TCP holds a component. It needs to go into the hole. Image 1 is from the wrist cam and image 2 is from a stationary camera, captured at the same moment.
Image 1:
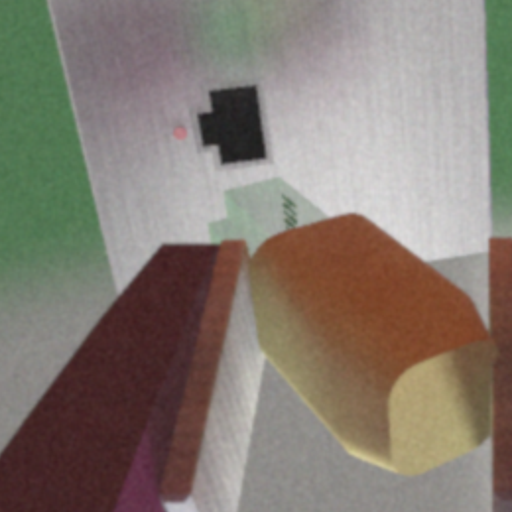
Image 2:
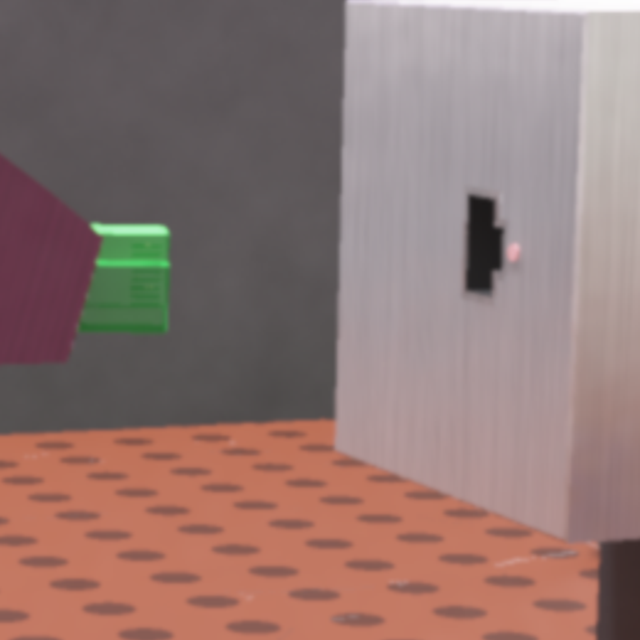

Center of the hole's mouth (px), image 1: (238, 125)
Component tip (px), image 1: (256, 229)
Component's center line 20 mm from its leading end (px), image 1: (338, 306)
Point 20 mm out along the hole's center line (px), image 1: (247, 177)
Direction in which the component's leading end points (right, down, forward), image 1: [-0.57, -0.37, 0.73]
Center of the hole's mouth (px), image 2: (480, 245)
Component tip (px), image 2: (166, 280)
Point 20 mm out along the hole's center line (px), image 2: (332, 250)
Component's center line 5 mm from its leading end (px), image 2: (124, 279)
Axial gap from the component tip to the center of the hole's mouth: 41.3 mm
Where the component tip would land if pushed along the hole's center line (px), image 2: (479, 268)
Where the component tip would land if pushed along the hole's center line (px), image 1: (236, 107)
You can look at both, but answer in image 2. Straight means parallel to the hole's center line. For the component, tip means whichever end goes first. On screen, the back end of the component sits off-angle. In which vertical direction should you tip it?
Down
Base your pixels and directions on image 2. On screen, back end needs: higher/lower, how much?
Lower, 3°
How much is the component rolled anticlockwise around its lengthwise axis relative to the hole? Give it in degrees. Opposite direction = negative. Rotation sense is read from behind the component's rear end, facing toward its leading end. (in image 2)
-2
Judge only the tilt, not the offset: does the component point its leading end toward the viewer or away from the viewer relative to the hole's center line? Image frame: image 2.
Toward
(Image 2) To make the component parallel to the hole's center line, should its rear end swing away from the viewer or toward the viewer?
Toward
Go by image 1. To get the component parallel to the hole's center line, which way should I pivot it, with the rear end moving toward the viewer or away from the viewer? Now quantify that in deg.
1 deg toward
